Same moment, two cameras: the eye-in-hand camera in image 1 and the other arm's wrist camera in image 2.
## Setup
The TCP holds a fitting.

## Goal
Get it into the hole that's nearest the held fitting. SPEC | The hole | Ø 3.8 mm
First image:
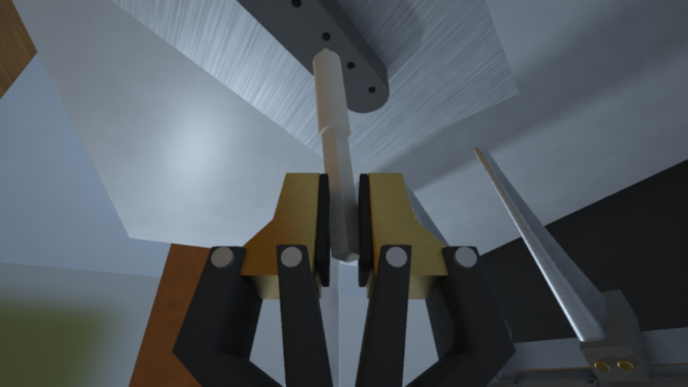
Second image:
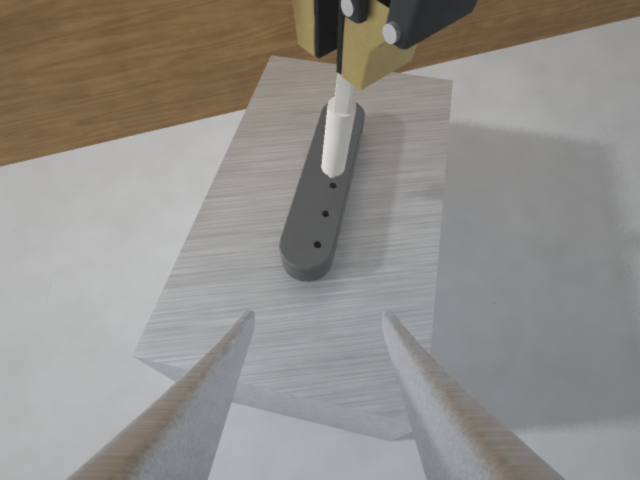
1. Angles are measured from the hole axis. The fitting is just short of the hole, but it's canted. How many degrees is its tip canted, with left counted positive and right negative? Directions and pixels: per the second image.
+3.8°
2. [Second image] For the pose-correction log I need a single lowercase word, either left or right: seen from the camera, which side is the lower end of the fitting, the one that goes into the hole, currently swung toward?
left
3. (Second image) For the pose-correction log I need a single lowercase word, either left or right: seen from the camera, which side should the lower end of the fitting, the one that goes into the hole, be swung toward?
right
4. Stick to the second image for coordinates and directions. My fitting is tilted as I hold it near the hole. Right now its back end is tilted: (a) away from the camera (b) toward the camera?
b
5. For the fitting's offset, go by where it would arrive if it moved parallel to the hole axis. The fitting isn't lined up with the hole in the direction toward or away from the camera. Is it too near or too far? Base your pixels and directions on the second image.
Too near
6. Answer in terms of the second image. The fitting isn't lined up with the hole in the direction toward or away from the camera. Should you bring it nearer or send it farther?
Farther
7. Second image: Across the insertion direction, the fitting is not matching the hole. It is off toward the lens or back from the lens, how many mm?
Toward the lens, 1 mm.
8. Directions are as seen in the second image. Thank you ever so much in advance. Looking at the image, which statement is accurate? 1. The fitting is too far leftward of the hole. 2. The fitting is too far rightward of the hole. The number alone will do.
1
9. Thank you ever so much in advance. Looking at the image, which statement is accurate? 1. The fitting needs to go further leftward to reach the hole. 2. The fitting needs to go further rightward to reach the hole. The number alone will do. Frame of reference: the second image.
2
